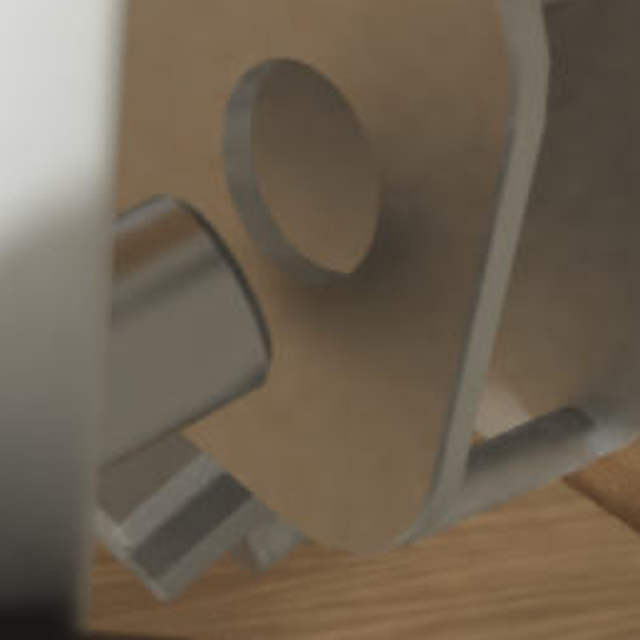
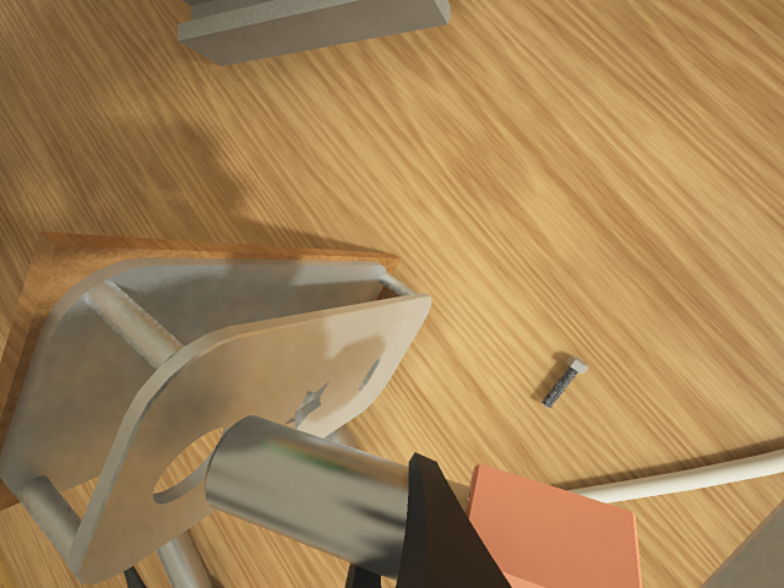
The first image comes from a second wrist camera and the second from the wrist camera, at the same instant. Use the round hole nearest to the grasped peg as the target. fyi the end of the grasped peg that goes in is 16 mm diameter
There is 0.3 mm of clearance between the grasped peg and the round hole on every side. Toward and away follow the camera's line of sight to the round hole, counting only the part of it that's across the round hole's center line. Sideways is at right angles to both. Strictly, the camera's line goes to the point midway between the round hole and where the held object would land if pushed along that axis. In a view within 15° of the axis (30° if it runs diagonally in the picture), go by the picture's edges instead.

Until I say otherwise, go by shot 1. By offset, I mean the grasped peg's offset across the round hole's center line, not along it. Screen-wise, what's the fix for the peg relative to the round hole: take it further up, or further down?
Take it further up on the screen.
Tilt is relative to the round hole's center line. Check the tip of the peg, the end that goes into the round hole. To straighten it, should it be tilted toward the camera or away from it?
Away from it
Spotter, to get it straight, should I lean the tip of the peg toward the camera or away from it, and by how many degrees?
Away from the camera, 18°
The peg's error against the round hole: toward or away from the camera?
Away
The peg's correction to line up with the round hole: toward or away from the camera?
Toward
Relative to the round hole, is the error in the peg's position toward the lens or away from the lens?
Away from the lens
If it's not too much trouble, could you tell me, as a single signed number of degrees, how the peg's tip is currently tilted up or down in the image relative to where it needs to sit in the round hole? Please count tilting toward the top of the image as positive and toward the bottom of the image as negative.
+10°
